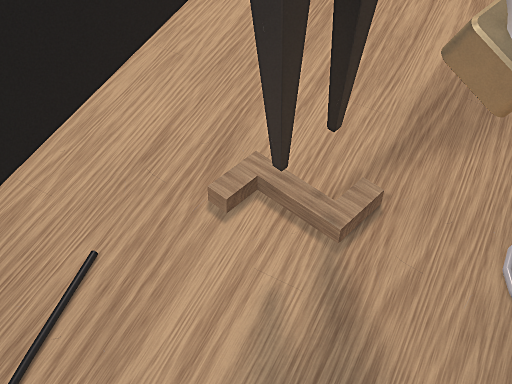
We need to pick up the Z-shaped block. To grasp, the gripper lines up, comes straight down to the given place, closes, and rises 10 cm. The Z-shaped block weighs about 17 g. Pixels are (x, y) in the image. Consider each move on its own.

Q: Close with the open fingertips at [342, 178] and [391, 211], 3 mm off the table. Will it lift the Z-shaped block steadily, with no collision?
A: Yes.

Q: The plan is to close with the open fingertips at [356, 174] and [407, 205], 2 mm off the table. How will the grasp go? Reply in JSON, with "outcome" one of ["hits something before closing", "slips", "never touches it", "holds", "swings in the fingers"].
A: {"outcome": "never touches it"}

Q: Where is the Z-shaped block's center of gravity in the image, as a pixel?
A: [295, 195]

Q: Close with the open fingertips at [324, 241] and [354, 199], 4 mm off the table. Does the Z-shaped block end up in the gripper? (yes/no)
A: no

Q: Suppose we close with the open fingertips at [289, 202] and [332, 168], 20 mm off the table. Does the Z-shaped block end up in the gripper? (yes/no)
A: no

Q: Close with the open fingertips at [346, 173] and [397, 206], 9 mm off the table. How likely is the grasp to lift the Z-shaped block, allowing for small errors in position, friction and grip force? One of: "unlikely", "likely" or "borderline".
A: likely

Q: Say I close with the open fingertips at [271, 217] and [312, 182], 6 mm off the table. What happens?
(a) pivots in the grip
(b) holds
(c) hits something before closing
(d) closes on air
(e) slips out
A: b

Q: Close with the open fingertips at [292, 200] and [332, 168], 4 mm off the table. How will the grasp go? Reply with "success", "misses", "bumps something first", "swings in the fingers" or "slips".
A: bumps something first
